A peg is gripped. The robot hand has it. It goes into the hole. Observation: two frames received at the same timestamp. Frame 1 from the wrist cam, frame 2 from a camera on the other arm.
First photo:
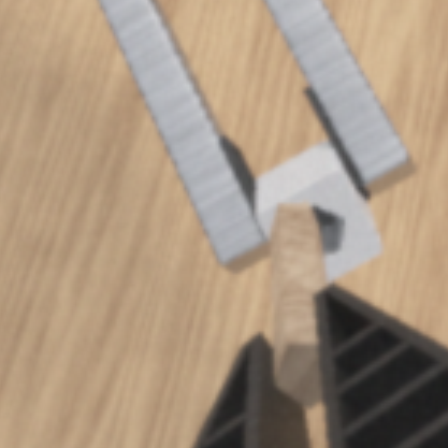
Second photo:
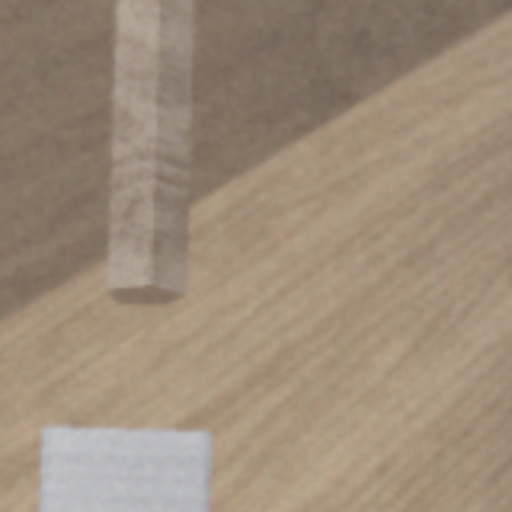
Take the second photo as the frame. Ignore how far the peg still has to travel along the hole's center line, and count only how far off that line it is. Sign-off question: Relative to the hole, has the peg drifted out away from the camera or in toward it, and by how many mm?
In toward the camera, 7.1 mm
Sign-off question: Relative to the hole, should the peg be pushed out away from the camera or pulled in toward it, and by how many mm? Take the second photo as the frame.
Out away from the camera, 7.1 mm
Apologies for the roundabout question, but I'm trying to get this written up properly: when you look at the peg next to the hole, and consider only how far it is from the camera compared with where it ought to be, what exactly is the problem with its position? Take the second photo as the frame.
It's too close to the camera
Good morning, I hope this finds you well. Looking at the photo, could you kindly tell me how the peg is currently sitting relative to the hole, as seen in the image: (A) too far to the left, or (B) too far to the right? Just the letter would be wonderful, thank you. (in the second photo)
B
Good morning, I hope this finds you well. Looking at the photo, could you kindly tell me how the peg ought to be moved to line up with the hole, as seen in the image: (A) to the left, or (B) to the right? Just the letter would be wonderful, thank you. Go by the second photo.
A
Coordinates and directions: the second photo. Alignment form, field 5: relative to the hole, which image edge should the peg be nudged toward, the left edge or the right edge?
Left edge
